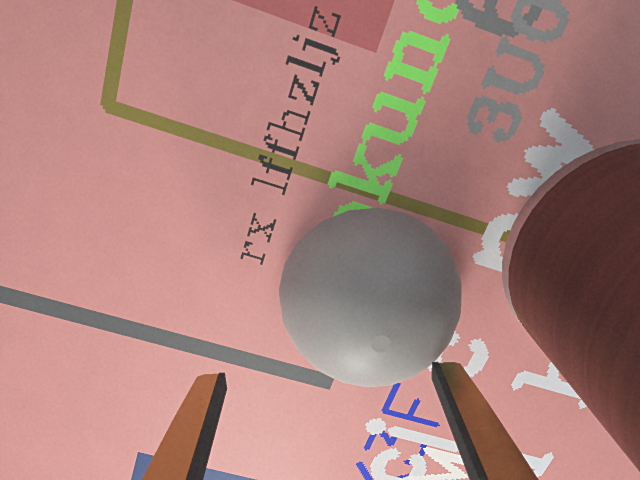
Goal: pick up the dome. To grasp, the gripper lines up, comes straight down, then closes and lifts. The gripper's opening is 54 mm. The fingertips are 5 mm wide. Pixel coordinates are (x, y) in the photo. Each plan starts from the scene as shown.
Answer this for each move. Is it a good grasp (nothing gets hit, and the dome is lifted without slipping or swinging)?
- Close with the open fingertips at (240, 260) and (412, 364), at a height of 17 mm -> No.
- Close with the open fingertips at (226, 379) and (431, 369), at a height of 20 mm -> No.
